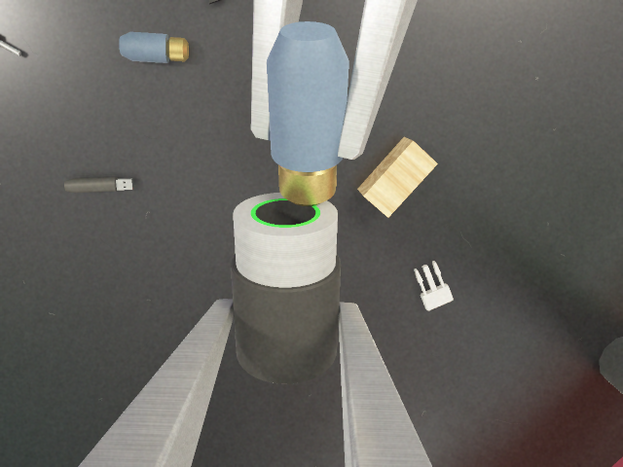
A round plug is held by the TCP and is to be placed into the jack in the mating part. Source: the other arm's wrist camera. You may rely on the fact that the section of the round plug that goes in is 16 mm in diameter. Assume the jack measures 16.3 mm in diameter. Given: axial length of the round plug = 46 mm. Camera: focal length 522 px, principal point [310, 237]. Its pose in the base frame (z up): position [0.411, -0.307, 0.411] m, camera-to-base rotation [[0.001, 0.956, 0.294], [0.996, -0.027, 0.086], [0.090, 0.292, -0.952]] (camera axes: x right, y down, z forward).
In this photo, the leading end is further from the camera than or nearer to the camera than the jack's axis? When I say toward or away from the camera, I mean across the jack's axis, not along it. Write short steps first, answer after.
Leading end at [307, 194], jack at [285, 212]
Gap along the axis ≈ 1.4 mm
Pushed straight in, it lands at [307, 199]
Its miss has a component of 13.2 px further from the camera
Scale that way ≈ 1.46 px/mm
Offset = 13.2 / 1.46 = 9.0 mm
Answer: further
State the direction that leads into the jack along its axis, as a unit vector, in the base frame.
[0.98, 0.00, -0.18]
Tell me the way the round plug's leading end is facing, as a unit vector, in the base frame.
[0.92, 0.03, -0.39]
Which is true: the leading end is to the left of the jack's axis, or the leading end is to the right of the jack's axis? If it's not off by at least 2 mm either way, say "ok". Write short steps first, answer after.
Leading end at [307, 194], jack at [285, 212]
Gap along the axis ≈ 1.4 mm
Pushed straight in, it lands at [307, 199]
Its miss has a component of 21.8 px to the right
Scale that way ≈ 3.6 px/mm
Offset = 21.8 / 3.6 = 6.1 mm
Answer: right
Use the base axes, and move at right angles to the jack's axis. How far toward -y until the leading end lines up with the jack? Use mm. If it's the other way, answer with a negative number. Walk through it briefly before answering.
Move to the right ≈ -6.1 mm, along [0.01, 1.00, 0.07]
Move further from the camera ≈ -9.1 mm, along [-0.18, 0.07, -0.98]
y: -6.1 × 1.0 + -9.1 × 0.07 = -6.7 mm
Answer: 6.7
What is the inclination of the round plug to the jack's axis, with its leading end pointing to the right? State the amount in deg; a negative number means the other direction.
1
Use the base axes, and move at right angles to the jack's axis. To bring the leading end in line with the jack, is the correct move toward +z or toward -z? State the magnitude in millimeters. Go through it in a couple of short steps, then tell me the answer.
Move to the right ≈ -6.1 mm, along [0.01, 1.00, 0.07]
Move further from the camera ≈ -9.1 mm, along [-0.18, 0.07, -0.98]
z: -6.1 × 0.07 + -9.1 × -0.98 = 8.5 mm
Answer: 8.5 mm +z
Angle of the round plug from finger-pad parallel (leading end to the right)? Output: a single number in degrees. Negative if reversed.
0
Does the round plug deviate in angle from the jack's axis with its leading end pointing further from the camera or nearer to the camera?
further
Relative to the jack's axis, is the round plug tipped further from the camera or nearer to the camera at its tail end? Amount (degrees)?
13 degrees nearer
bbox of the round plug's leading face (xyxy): [288, 183, 327, 206]
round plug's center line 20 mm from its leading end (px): [307, 132]
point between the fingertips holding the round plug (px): [304, 148]
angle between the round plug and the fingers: 28 degrees
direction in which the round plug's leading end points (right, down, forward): [0.00, 0.76, 0.65]
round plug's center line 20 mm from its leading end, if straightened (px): [308, 125]
